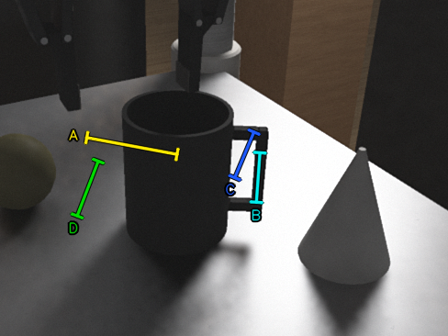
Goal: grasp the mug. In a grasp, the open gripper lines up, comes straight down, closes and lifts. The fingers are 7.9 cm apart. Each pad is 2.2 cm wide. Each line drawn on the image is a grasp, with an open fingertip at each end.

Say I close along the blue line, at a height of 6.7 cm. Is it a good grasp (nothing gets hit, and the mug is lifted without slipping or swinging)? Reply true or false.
true
